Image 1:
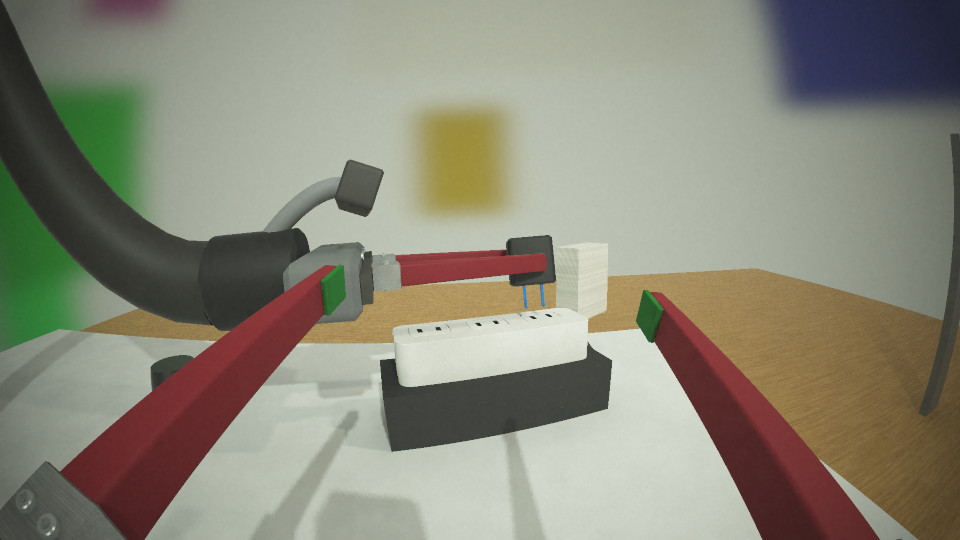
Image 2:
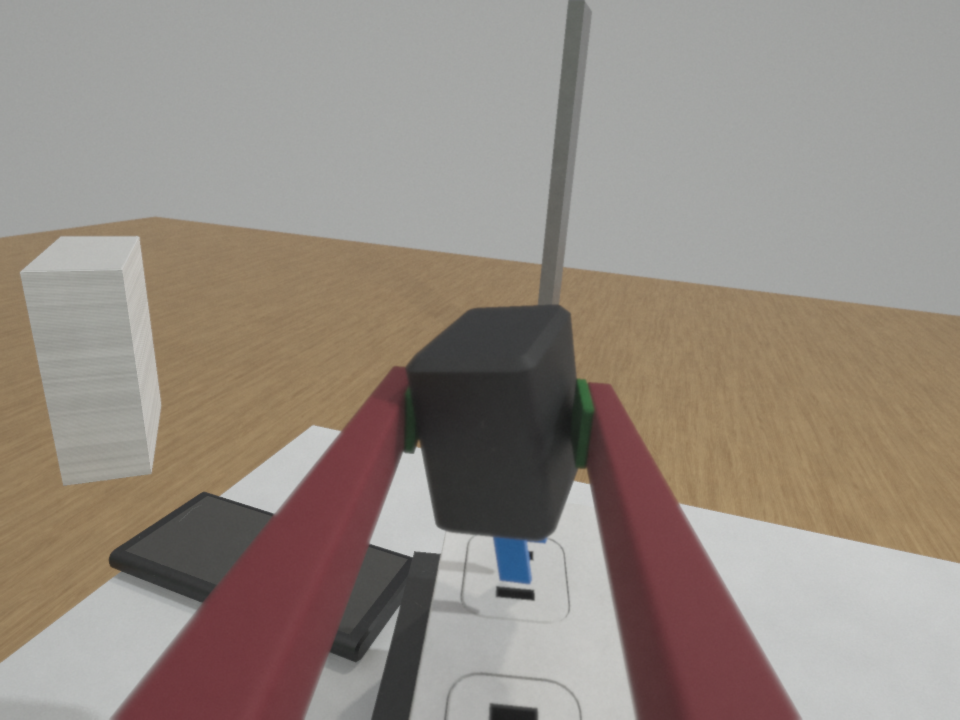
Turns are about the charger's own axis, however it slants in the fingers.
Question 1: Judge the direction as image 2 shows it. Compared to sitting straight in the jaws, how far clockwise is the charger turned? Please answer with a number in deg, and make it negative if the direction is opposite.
16

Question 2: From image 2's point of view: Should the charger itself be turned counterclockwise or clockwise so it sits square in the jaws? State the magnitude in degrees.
Counterclockwise, 16°
